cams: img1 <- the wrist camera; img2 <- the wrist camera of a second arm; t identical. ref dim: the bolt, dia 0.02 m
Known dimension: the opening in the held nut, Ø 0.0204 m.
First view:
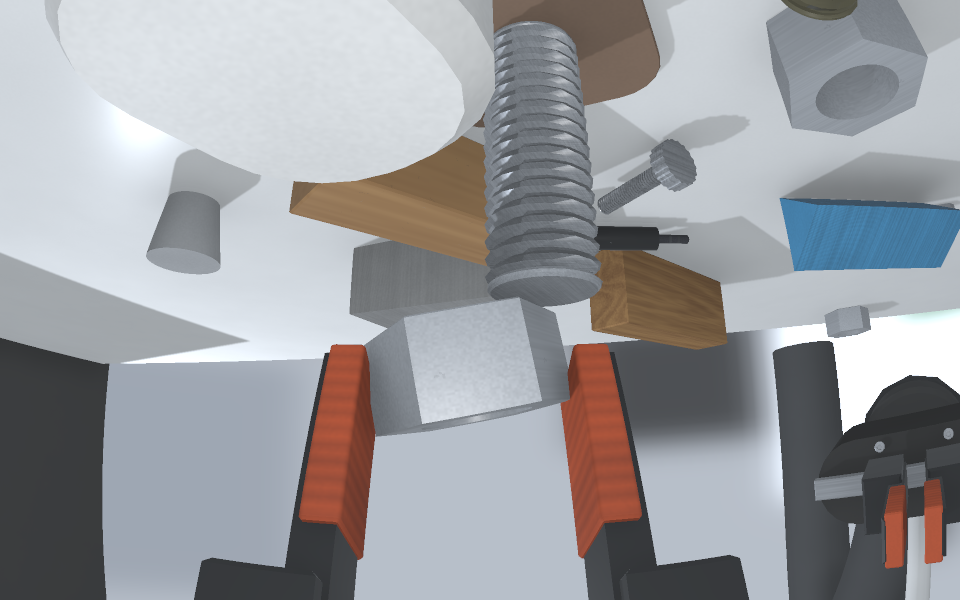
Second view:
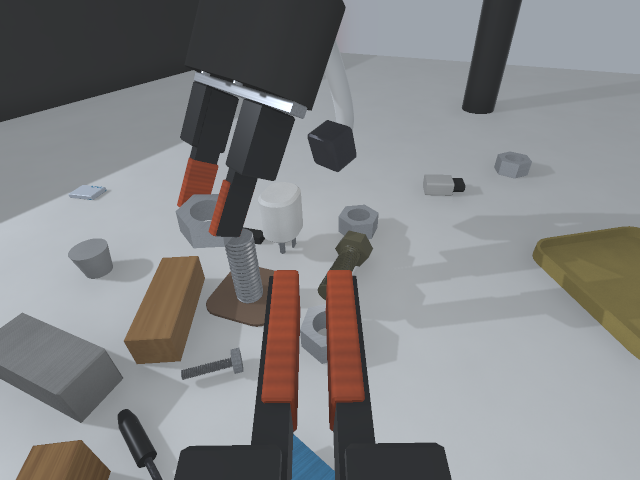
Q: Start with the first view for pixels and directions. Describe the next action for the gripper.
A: Swing the held nut's tail end 11 degrees to the left, pivoting on its leading end. Shift the held nut 15.1 mm to the right and 10.7 mm nearer to the camera. Then guide it straight on.

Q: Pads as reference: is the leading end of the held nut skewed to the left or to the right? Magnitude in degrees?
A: Left, 11 degrees

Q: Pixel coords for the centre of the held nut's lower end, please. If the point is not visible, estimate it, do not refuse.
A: (459, 328)

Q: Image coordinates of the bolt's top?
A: (544, 292)

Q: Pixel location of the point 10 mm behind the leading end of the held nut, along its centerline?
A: (469, 381)

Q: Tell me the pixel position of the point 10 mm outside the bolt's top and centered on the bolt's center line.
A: (546, 351)

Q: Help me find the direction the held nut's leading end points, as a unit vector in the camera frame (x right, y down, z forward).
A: [-0.19, -0.95, 0.26]

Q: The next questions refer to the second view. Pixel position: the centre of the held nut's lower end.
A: (210, 230)

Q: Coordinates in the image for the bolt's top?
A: (238, 236)

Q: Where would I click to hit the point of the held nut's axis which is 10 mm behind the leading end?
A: (208, 218)

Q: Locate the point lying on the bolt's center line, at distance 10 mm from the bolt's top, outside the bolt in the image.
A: (235, 223)

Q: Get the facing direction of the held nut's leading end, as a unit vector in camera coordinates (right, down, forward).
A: [-0.10, 0.71, 0.70]

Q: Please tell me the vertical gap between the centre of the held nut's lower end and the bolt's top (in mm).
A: 3.5 mm

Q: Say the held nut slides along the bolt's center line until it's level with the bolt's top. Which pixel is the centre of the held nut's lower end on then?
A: (211, 234)

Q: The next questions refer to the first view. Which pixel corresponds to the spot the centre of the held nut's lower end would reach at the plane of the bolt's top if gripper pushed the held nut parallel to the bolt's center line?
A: (459, 310)
